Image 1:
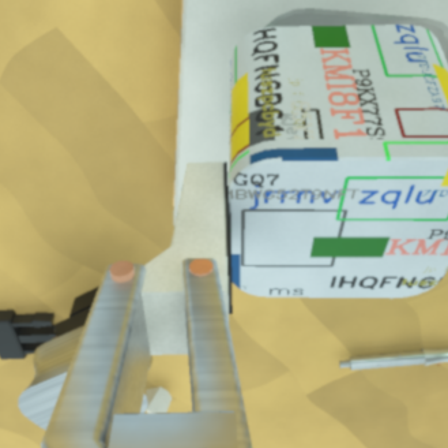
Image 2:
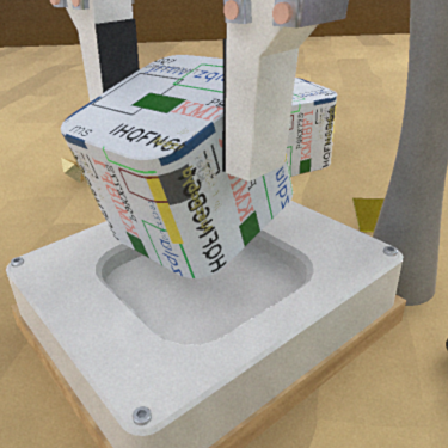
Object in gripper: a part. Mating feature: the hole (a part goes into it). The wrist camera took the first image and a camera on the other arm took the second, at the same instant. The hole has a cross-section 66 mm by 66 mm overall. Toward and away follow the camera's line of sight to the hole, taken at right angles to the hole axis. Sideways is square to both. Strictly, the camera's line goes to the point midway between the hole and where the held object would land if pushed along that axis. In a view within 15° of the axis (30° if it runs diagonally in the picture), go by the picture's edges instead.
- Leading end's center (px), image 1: x=325, y=108
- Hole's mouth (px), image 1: x=343, y=115
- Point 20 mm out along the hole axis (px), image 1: x=356, y=144
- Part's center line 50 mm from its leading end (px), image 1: x=346, y=240
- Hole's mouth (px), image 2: x=201, y=264
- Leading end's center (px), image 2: x=200, y=211
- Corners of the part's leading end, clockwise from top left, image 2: x=102, y=232, x=198, y=155, x=305, y=188, x=203, y=289
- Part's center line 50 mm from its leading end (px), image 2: x=162, y=98
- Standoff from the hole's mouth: 15.8 mm
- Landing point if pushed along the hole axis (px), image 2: x=202, y=244
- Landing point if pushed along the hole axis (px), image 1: x=317, y=88
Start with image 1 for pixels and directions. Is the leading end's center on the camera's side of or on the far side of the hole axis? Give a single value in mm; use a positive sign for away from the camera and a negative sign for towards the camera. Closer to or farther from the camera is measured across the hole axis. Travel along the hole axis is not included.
-13.7
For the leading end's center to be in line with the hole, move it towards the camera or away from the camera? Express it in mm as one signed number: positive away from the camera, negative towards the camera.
13.7
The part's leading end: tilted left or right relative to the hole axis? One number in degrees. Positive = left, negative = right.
-8.0
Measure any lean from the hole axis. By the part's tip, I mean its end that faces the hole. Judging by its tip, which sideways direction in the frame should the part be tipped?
Left
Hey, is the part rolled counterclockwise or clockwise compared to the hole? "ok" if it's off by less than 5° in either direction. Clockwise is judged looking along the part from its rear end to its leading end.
Counterclockwise
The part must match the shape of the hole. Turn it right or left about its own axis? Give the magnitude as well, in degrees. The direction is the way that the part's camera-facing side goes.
Right, 6.5°
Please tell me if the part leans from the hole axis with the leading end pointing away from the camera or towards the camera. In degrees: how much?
Towards, 12.3°
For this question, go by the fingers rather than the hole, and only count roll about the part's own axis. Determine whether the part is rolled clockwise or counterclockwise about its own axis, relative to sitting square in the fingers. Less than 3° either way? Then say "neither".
neither
